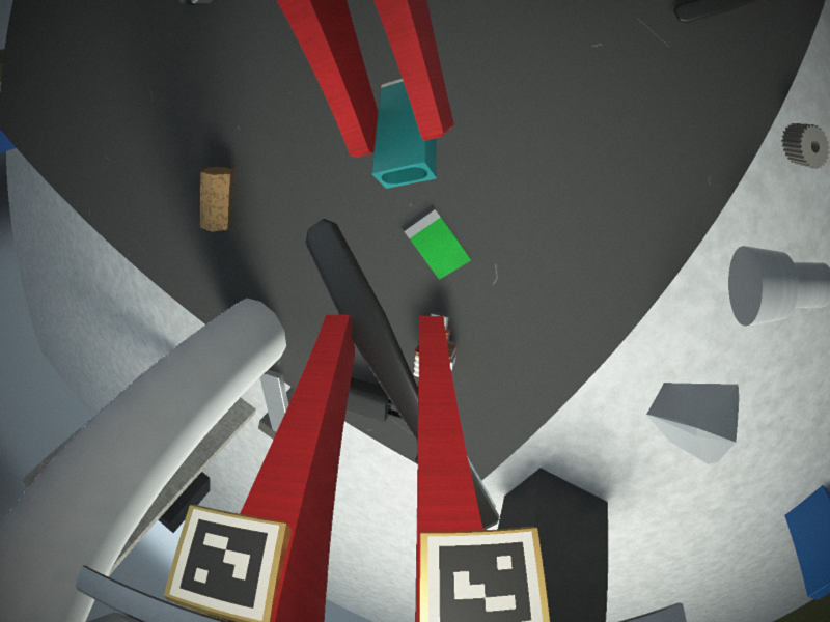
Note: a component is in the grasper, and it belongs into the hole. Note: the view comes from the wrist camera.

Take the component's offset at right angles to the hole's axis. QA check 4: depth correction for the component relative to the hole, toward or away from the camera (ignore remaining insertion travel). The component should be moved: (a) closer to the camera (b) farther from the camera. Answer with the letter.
a
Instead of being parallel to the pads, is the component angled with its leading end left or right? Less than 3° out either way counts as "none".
Left
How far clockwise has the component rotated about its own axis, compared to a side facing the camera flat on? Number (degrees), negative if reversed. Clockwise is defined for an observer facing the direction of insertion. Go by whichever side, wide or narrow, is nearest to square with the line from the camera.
-13
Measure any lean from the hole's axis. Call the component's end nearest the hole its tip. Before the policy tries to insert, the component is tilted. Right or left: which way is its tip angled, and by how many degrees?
Left, 27 degrees
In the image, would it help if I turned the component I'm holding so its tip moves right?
Yes
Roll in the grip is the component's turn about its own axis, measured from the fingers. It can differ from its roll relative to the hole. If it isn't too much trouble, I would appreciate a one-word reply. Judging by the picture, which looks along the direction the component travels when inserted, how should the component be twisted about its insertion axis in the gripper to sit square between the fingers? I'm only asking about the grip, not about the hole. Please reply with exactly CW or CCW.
CW
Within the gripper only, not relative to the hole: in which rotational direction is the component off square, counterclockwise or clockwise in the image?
Counterclockwise
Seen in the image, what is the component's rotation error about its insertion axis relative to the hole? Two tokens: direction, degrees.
clockwise 9
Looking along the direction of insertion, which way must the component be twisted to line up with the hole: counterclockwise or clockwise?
counterclockwise
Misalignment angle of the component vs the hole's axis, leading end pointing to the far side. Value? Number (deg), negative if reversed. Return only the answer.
17
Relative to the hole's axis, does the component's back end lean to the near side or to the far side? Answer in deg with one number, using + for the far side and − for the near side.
-17
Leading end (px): [317, 225]
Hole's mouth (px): [404, 175]
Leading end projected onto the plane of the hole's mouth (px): [320, 198]
